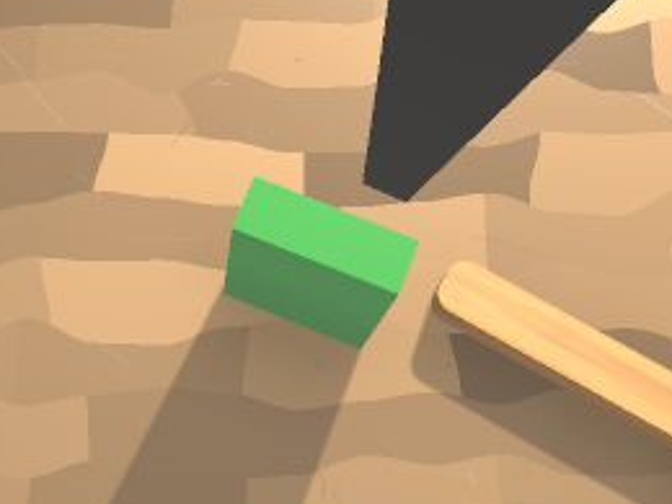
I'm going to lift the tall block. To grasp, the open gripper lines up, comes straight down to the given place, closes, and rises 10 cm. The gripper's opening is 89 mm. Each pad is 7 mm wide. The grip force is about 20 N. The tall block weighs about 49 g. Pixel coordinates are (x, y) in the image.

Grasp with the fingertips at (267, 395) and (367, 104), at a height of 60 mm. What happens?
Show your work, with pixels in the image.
Way in: clear.
The fingers overlap it by 11 mm from their tips.
Width at the pads: 16 mm
Once gripped, the pads press on it head-on.
Weight: about 49 g
Center of mass: (312, 269), 1 mm horizontally from the middle of where it's gripped
The pads can hold that.
Answer: It's held firmly, and lifts cleanly.
